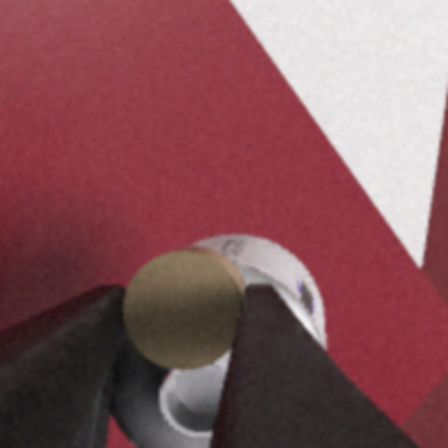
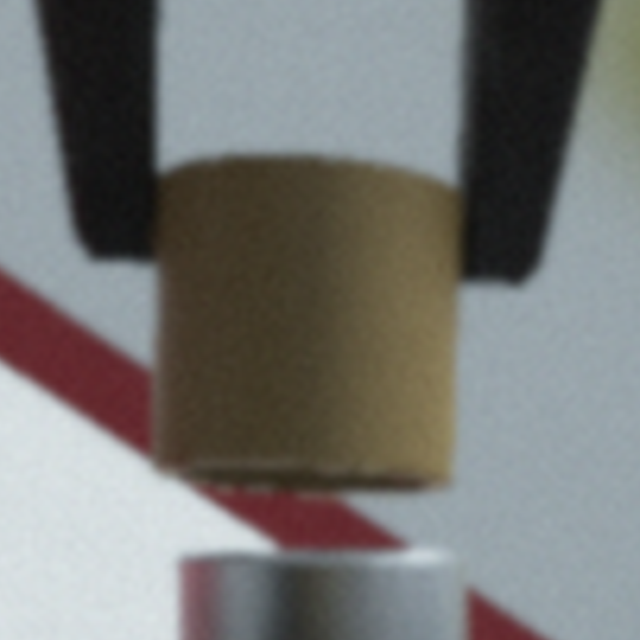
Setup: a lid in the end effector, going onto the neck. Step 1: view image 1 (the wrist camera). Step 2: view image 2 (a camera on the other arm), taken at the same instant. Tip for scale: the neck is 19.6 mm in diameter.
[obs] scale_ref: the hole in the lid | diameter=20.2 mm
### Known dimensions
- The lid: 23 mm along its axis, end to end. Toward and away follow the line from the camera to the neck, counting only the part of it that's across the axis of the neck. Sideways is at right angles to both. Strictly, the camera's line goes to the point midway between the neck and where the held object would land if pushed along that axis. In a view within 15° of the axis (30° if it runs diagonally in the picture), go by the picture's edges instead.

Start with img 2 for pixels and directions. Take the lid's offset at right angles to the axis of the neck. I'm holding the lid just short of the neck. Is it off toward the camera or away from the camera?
It's off away from the camera.
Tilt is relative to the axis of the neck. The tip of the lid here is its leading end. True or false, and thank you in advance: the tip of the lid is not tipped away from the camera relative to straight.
True
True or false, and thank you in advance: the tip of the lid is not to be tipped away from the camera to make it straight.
False
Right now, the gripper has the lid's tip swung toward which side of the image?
Left
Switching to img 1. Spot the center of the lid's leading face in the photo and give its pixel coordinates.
[195, 298]
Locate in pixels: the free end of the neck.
[200, 400]
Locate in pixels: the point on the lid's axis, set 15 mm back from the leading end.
[188, 306]
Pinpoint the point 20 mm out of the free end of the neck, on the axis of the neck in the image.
[187, 429]
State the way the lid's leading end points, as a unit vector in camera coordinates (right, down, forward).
[-0.03, -0.12, 0.99]
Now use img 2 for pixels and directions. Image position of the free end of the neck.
[321, 553]
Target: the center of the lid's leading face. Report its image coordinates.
[303, 481]
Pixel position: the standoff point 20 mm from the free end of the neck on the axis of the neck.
[318, 251]
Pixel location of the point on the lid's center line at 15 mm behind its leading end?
[308, 289]
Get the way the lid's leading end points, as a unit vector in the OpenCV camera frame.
[-0.03, 1.00, 0.02]
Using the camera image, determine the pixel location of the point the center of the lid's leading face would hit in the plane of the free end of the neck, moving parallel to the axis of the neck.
[304, 547]
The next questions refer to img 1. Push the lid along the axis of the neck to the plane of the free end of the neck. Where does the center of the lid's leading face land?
[198, 294]
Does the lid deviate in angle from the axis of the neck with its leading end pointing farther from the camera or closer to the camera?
farther
